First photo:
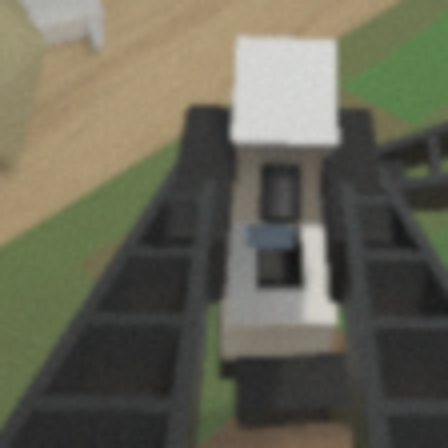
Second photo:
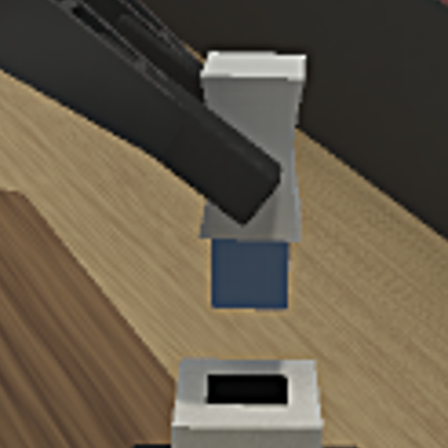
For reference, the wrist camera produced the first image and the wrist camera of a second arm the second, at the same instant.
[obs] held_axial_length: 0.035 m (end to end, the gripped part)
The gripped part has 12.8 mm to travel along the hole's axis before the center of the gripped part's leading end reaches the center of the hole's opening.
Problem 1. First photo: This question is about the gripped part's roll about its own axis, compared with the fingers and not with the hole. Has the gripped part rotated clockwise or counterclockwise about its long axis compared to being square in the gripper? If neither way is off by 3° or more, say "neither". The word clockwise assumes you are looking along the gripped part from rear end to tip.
neither
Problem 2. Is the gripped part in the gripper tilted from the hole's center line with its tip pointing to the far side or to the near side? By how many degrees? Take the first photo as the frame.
far side, 0.3°
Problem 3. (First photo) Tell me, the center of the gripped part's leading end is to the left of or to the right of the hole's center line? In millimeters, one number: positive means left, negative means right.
2.5
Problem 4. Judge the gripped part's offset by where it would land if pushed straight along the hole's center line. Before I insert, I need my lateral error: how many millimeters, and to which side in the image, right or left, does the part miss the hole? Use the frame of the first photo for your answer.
2.5 mm, left
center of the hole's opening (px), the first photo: x=279, y=247
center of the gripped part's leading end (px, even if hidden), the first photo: x=269, y=209
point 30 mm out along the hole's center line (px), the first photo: x=298, y=154
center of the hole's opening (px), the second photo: x=247, y=389
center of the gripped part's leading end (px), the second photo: x=250, y=298
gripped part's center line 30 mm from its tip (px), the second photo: x=254, y=96
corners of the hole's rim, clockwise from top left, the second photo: x=209, y=375, x=285, y=375, x=286, y=404, x=207, y=403
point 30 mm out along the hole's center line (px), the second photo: x=251, y=192
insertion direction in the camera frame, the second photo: [-0.02, 0.98, 0.19]
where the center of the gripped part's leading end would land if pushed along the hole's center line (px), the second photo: x=248, y=379
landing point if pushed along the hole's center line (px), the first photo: x=263, y=247
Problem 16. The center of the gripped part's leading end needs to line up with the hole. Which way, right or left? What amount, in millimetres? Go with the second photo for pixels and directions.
left, 0.1 mm
